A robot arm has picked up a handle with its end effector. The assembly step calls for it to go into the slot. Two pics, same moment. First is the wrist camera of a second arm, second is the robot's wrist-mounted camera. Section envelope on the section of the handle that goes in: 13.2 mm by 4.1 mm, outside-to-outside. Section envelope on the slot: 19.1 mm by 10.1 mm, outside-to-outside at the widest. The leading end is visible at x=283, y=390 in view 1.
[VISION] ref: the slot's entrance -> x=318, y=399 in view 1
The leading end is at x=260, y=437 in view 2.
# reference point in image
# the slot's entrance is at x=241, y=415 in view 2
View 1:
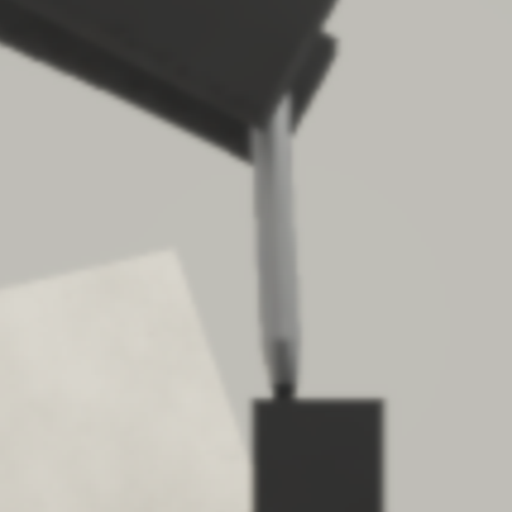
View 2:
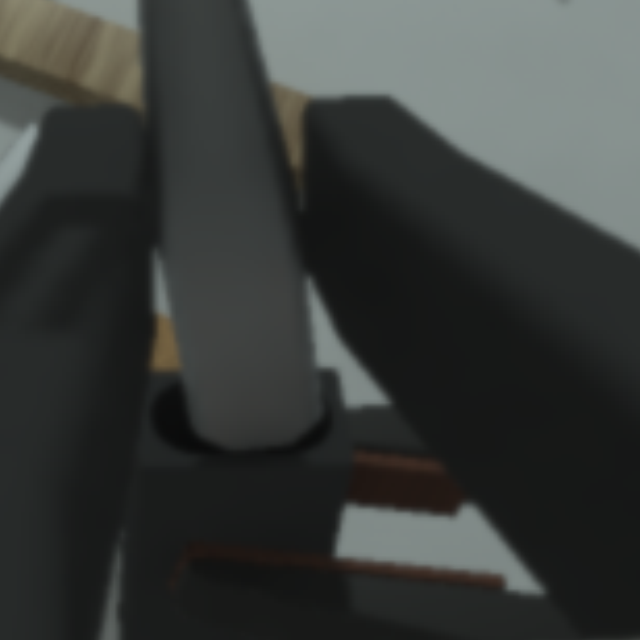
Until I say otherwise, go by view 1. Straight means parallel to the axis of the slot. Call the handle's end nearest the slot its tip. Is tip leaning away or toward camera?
toward
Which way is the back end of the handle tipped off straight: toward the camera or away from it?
The back end is tipped away from the camera.
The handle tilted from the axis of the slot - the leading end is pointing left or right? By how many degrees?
right, 3 degrees
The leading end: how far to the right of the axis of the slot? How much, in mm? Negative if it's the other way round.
-3.7
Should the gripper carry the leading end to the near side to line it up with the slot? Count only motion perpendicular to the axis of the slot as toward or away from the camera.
no
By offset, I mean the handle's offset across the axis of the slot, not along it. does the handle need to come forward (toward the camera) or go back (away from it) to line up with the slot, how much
back, 1.4 mm
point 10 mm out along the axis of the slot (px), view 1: x=319, y=304
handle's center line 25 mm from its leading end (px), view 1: x=272, y=164
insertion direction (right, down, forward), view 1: [-0.01, 1.00, -0.06]
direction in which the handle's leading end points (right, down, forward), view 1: [0.05, 0.97, -0.24]
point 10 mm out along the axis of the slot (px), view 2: x=249, y=352
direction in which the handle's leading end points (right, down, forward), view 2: [0.16, 0.68, 0.72]
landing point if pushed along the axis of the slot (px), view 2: x=259, y=443
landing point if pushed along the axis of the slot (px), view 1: x=283, y=399
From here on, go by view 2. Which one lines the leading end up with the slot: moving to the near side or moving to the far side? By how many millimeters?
far side, 3.2 mm
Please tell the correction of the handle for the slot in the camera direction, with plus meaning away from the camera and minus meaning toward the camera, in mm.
+3.2 mm
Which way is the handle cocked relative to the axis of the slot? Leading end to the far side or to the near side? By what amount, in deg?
far side, 6 degrees
